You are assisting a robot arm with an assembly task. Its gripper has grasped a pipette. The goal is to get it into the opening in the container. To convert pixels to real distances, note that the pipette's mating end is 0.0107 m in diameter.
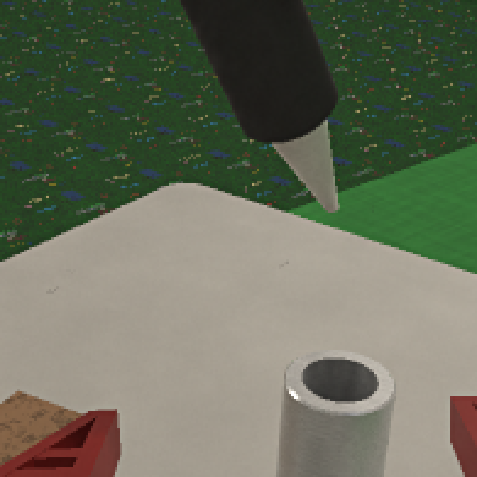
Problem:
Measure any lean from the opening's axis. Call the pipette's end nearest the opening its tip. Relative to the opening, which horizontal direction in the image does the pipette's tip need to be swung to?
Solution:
Left

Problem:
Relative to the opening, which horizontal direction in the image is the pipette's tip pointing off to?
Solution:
Right

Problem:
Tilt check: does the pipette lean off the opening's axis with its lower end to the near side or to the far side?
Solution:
Far side

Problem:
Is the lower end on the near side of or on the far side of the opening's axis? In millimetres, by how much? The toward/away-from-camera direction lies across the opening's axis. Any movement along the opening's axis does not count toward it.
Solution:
Far side, 7 mm

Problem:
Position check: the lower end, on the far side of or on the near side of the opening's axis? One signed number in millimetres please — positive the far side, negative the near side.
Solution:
+7

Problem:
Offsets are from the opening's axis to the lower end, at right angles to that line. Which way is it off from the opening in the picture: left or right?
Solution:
Left

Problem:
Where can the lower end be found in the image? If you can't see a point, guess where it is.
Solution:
(332, 208)

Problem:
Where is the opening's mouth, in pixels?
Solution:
(340, 379)

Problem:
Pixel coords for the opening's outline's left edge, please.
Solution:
(301, 374)

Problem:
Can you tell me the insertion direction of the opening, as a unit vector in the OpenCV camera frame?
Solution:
[-0.06, 0.90, 0.43]

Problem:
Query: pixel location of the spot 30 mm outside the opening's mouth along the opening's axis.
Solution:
(357, 220)

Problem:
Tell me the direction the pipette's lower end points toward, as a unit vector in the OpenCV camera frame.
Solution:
[0.35, 0.69, 0.64]

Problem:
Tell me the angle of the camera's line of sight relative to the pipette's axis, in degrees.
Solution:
49.7°

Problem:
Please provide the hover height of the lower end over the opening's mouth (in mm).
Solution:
28 mm

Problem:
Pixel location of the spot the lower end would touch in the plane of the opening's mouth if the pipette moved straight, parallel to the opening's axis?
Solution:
(318, 353)

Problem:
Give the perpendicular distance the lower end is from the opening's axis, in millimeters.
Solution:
9 mm
